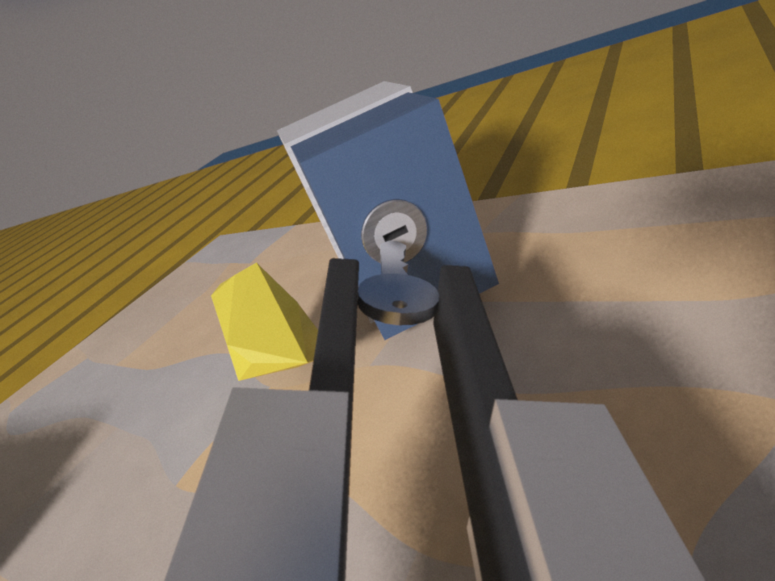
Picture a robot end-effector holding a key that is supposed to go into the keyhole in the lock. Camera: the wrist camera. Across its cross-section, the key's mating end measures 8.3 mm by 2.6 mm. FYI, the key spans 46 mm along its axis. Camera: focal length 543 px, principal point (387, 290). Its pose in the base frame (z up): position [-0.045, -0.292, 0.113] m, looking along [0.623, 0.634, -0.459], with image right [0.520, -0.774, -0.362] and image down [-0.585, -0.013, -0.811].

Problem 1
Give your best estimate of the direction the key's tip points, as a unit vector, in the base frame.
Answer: [0.81, 0.58, -0.01]
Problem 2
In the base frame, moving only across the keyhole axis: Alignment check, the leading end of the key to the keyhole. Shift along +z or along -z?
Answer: +z
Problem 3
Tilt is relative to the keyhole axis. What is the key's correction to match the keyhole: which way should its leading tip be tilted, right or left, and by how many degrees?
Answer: Left, 13 degrees
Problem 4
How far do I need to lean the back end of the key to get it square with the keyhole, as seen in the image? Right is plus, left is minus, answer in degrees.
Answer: 13°
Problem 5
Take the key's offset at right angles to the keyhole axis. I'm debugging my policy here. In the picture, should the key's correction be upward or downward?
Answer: Upward
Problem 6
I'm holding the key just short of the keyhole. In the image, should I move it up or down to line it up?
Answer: up
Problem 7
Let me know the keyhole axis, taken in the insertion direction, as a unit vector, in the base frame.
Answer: [0.65, 0.76, 0.00]
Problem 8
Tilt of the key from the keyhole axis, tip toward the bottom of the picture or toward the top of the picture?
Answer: up
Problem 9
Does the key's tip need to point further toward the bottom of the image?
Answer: Yes
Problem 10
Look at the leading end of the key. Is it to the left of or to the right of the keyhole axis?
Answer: left
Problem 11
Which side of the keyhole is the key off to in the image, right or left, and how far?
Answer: Left, 1.6 mm
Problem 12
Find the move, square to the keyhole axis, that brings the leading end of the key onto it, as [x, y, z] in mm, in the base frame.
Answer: [1.8, -1.6, 1.8]
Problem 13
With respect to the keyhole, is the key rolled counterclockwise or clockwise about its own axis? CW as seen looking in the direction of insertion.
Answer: clockwise
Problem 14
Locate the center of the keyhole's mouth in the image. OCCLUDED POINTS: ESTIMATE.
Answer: (395, 233)
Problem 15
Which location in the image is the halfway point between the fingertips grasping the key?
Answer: (397, 293)
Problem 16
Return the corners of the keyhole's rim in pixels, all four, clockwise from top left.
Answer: (382, 235), (405, 224), (408, 232), (385, 243)
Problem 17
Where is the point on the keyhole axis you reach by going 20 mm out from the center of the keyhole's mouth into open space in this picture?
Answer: (413, 253)
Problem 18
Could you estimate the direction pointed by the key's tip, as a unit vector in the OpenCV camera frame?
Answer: [-0.03, -0.48, 0.88]
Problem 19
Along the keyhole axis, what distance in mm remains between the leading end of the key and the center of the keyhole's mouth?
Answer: 2.8 mm
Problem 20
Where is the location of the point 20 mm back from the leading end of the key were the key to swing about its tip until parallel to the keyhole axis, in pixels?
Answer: (411, 266)
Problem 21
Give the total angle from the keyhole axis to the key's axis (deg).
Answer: 14
